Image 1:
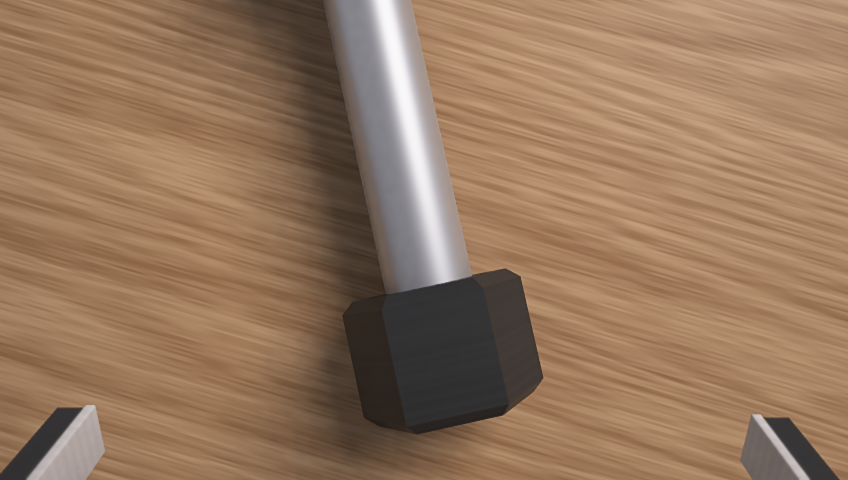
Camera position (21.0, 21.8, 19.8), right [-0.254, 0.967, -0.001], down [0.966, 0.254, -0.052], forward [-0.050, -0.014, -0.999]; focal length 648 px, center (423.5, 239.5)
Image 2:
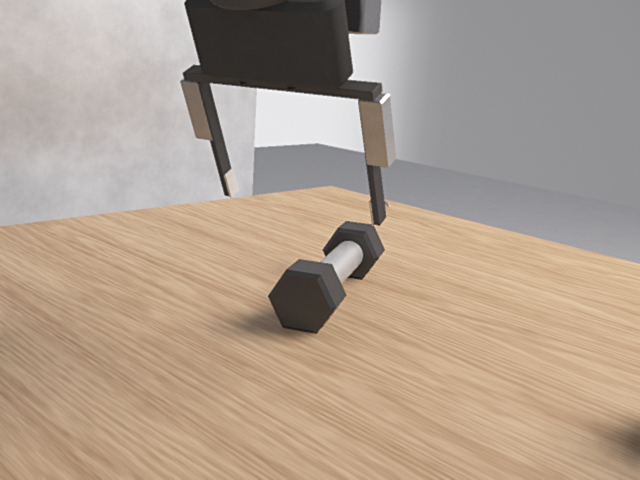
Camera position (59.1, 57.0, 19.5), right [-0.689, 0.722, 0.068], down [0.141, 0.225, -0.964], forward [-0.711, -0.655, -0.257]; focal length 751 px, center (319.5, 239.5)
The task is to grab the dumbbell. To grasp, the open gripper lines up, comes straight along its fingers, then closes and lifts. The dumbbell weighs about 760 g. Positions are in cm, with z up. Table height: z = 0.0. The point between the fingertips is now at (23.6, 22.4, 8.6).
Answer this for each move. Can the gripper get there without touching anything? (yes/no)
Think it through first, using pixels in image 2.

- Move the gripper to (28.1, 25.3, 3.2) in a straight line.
Path of the gripper's tip: (301, 207) to (279, 307)
Height above the table: 8.6 cm to 3.2 cm
Nothing is in the way.
Answer: yes
